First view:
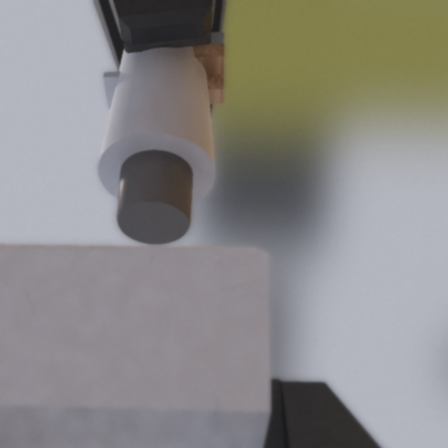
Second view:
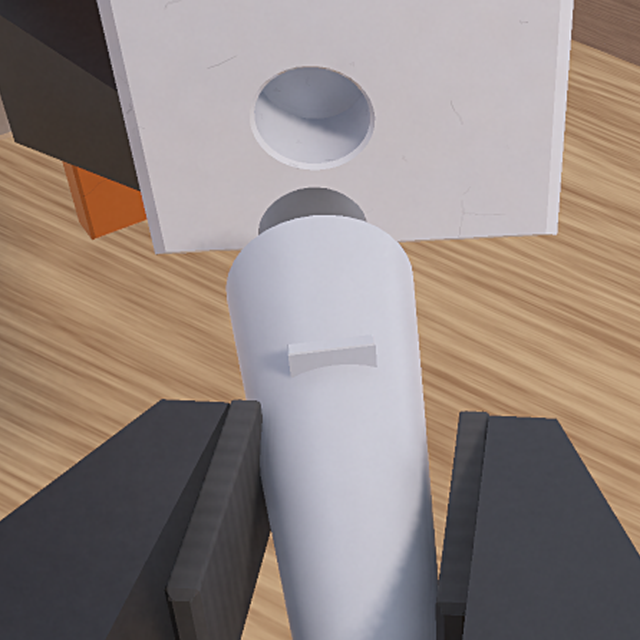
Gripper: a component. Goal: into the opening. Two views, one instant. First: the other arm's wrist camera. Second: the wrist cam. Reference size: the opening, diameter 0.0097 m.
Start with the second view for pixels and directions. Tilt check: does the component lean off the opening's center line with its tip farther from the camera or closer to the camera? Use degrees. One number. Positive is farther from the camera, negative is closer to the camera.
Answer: +1
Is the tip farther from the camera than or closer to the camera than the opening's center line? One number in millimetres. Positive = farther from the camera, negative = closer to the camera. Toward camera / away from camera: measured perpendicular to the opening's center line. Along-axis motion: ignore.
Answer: +3.0
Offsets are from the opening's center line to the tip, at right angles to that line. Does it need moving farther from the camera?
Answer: No.
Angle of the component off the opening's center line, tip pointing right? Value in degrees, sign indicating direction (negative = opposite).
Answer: -5
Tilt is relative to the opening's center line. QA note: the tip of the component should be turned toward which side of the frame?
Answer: Right
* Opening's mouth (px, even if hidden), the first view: (121, 310)
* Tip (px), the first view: (153, 224)
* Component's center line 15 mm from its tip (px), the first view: (160, 124)
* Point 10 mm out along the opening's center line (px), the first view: (127, 231)
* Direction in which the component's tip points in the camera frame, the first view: [-0.04, 0.88, -0.48]
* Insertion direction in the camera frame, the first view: [-0.04, 0.91, -0.40]
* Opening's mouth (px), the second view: (312, 119)
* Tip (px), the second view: (313, 228)
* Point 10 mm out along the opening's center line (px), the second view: (312, 192)
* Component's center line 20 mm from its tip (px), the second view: (338, 412)
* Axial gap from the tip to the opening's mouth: 10.8 mm
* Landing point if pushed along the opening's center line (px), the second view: (313, 148)
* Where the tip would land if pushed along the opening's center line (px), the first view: (148, 310)
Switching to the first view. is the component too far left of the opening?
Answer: no
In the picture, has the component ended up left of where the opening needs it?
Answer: No
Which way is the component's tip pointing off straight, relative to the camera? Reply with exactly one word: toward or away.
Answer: toward
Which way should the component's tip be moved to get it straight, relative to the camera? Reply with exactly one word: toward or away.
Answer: away
